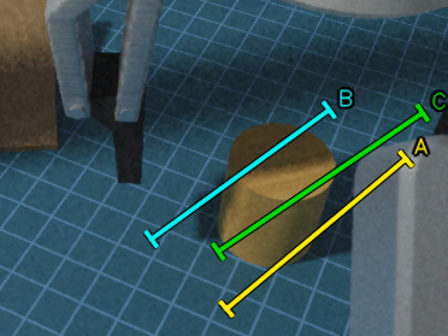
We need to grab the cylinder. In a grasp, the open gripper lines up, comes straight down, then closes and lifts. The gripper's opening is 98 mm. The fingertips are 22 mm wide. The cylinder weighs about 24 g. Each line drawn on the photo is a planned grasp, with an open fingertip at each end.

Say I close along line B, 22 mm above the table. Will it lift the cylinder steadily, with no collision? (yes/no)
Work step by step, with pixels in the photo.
Open fingertips: (151, 239) and (329, 109)
Way in: clear.
The fingers overlap it by 16 mm from their tips.
Width at the pads: 35 mm
Once gripped, the pads press on it about 10° from head-on.
Weight: about 24 g
Center of mass: (273, 195), 11 mm horizontally from the middle of where it's gripped
The pads can hold that.
Answer: yes
